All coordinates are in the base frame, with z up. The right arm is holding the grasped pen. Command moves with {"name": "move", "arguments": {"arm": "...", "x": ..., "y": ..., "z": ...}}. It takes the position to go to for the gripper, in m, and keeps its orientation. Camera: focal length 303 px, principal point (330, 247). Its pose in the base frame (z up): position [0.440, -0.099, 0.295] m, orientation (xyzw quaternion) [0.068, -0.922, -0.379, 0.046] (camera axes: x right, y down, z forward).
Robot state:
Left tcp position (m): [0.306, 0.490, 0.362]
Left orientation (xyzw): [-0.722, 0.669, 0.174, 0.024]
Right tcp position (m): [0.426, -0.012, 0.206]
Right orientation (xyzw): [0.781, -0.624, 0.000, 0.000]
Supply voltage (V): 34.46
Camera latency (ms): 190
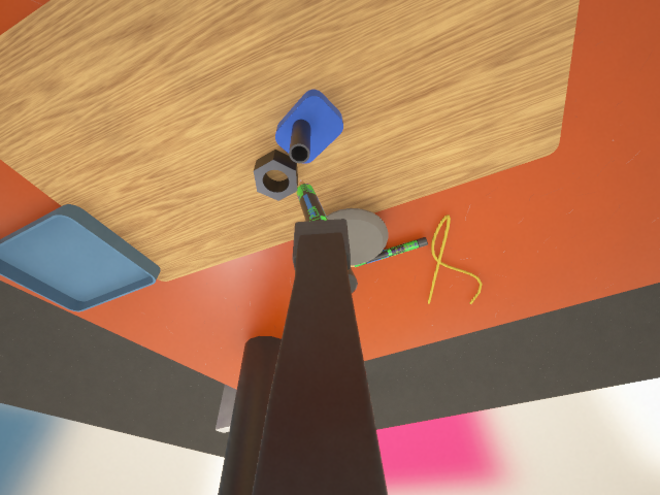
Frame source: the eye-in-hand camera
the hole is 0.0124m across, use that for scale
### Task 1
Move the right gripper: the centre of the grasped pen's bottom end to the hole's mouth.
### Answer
{"name": "move", "arguments": {"arm": "right", "x": 0.428, "y": -0.014, "z": 0.174}}

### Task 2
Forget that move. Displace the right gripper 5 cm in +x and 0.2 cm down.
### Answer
{"name": "move", "arguments": {"arm": "right", "x": 0.476, "y": -0.012, "z": 0.204}}
